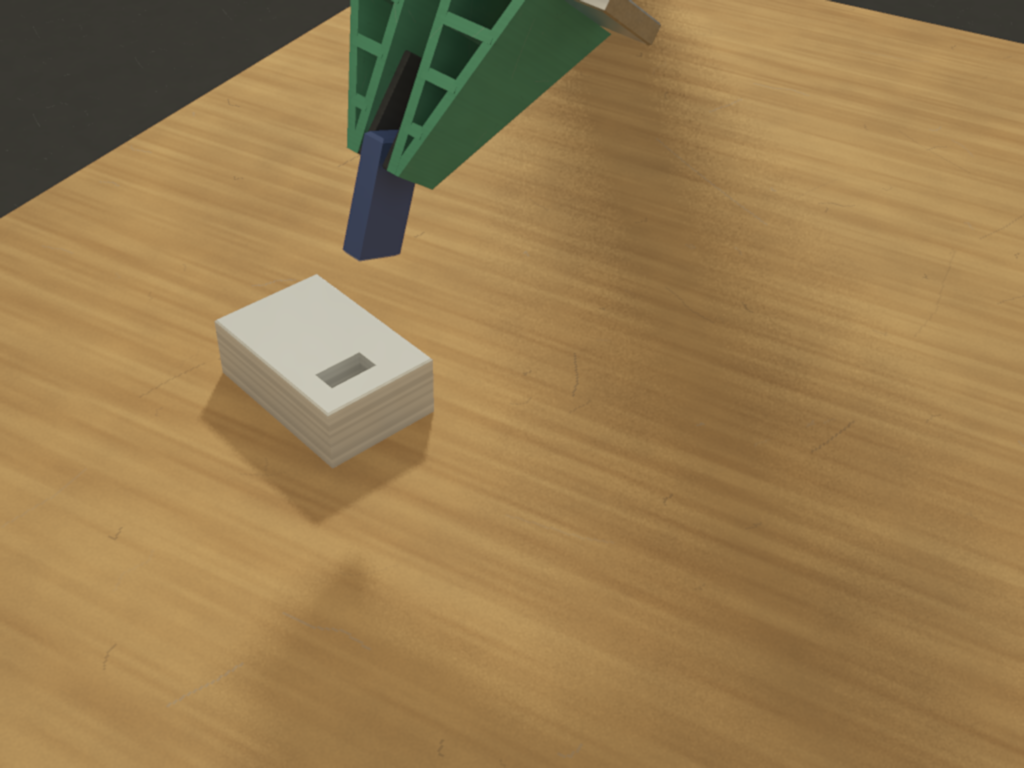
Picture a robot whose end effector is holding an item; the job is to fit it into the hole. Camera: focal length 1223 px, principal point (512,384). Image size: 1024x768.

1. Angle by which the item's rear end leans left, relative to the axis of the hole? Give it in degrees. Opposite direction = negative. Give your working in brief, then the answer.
Bottom at (371,254)
30 mm back along its center line: (391,151)
If it were straight, that would be at (365,158)
The difference has a component of 27.4 px right
At about 3.81 px/mm, that's 27.4 / 3.81 = 7.2 mm
Its rear end leans asin(7.2 / 30) = 14° that way, so its bottom points left
So: -14
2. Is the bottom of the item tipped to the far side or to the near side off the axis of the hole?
Near side
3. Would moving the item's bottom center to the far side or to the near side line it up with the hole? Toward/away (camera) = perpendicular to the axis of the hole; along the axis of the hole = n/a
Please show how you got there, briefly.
Bottom at (371,254), hole at (345,369)
Gap along the axis ≈ 37.7 mm
Pushed straight in, it lands at (377,361)
Its miss has a component of 6.9 px to the far side
Scale that way ≈ 2.13 px/mm
Offset = 6.9 / 2.13 = 3.2 mm
So: Near side
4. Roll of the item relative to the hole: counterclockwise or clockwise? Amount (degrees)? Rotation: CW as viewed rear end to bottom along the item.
3 degrees counterclockwise
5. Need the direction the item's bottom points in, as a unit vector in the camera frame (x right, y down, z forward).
[-0.24, 0.87, 0.44]
